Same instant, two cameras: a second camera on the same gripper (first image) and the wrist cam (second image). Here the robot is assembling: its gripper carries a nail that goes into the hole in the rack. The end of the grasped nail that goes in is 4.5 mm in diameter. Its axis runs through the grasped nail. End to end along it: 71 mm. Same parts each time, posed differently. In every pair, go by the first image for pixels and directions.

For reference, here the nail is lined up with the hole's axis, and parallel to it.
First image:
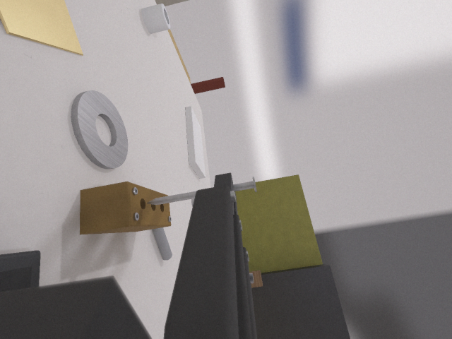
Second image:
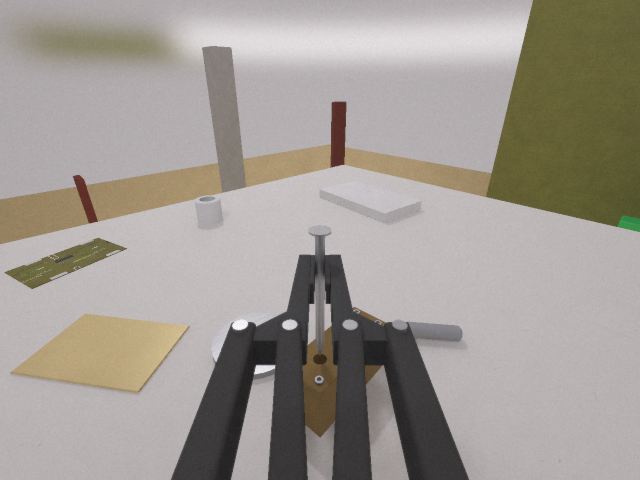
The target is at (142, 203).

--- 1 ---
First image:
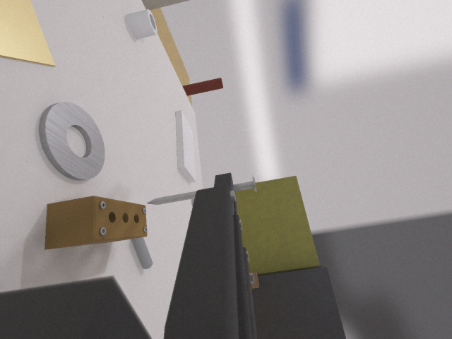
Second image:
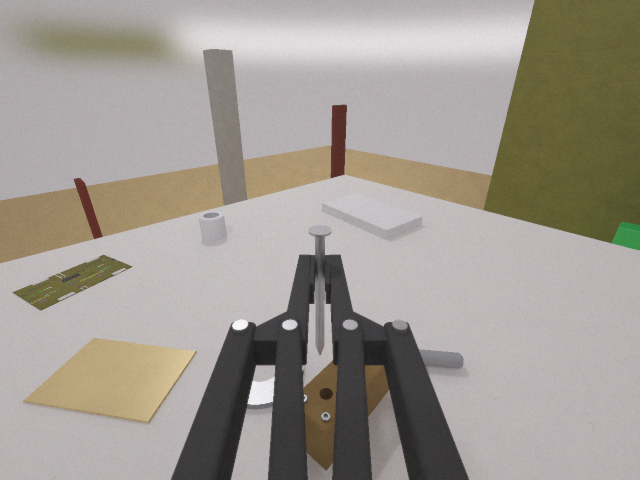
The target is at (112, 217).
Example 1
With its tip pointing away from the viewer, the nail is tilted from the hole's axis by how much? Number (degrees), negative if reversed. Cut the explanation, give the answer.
0
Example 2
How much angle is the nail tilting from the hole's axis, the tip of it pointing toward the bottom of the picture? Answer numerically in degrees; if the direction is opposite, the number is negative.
0
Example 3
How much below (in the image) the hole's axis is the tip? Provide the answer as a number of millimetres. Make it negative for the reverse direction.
-5.2
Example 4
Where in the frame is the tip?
(146, 203)
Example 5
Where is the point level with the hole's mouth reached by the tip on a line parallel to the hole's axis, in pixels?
(113, 209)
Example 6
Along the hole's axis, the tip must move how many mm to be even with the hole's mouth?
23.5 mm

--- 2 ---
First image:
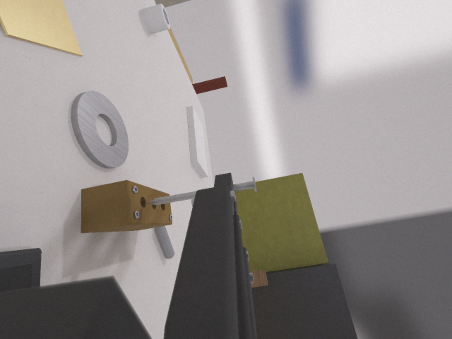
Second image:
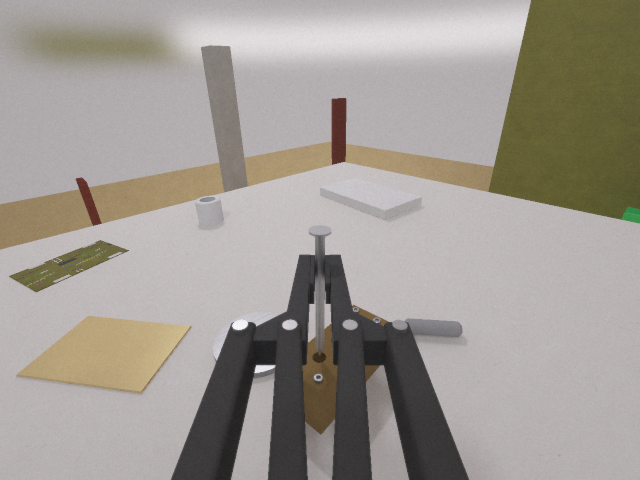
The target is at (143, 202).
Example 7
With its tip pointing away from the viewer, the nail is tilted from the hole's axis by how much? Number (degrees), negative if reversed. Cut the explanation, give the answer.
-1
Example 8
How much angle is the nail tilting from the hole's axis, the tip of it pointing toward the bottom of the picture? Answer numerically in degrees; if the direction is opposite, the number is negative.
-1
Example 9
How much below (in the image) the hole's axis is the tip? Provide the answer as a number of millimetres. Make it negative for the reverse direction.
1.1
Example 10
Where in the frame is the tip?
(146, 203)
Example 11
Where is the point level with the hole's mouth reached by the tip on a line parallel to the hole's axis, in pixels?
(142, 204)
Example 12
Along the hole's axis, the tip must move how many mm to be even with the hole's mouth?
2.9 mm

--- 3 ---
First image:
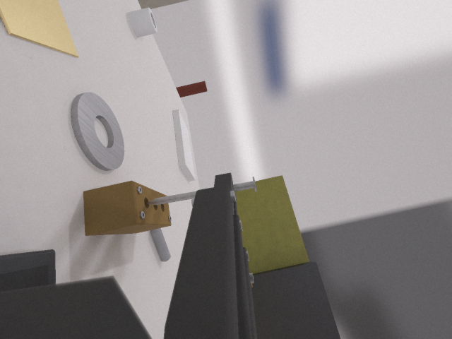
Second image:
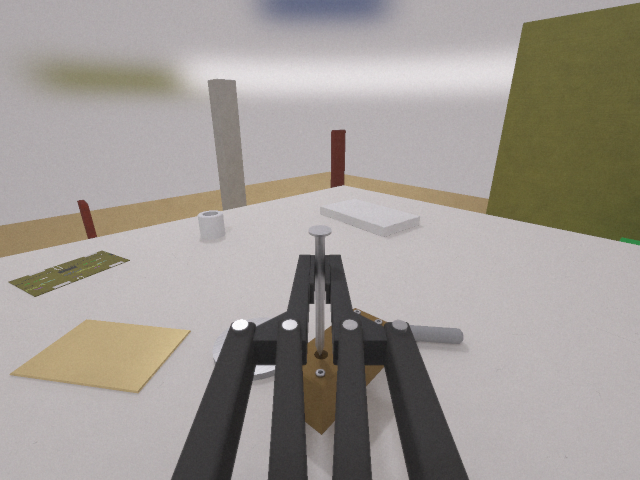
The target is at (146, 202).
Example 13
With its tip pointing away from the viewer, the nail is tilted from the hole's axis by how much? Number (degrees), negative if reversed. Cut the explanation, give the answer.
4
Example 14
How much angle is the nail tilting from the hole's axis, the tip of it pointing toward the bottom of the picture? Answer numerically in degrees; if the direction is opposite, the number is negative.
-2
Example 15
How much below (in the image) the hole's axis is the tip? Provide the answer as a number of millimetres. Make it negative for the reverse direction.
0.2
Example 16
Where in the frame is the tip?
(146, 203)
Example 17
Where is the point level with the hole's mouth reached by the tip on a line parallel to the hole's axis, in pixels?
(145, 203)
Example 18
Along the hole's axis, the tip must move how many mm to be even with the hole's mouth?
0.8 mm

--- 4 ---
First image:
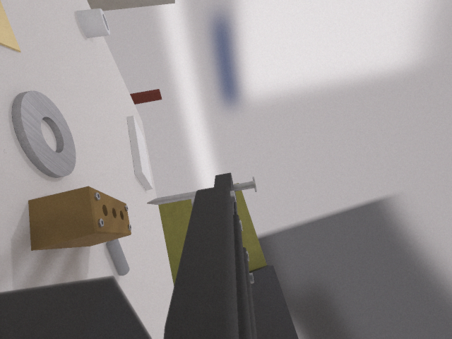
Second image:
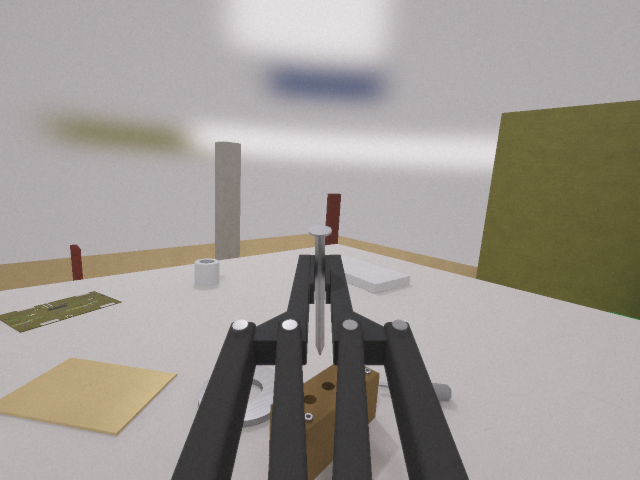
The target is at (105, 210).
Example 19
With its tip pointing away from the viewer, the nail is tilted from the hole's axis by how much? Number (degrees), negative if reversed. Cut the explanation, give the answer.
15
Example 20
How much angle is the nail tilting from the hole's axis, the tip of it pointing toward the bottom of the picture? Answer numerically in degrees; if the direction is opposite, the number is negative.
-4
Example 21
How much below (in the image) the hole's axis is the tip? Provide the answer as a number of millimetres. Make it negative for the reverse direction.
2.2
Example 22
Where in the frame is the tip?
(146, 203)
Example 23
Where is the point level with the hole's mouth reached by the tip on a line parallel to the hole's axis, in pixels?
(108, 213)
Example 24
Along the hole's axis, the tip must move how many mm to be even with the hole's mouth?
24.0 mm
